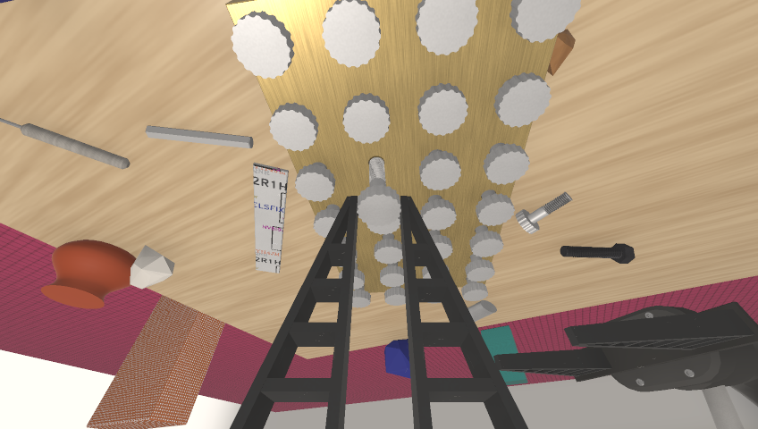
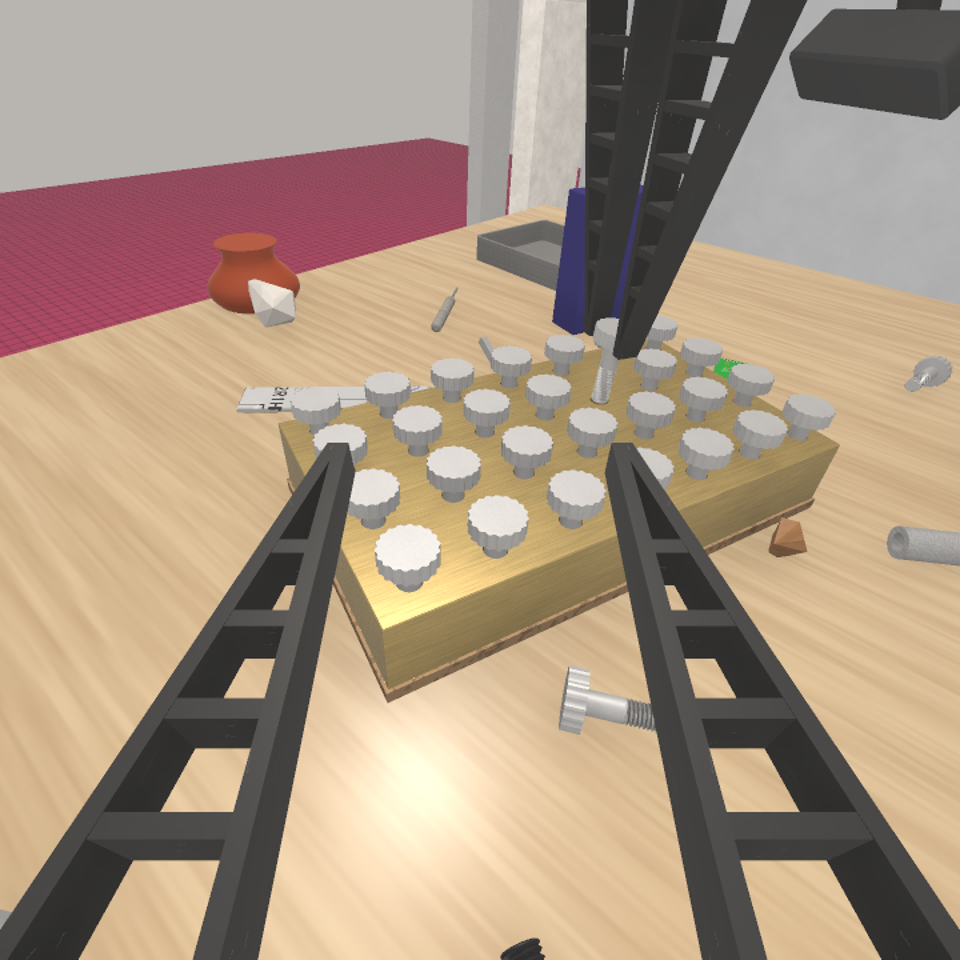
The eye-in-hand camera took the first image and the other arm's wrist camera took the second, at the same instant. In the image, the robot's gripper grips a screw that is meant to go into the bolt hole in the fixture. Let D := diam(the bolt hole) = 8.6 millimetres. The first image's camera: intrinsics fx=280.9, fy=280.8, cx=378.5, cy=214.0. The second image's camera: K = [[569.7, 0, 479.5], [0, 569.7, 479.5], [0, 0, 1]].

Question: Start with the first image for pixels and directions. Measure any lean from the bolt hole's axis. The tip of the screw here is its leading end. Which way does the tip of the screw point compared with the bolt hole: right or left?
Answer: Left
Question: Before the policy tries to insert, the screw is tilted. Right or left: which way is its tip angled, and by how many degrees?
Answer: Left, 2 degrees
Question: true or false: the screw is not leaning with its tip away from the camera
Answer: false
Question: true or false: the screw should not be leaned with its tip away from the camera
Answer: true
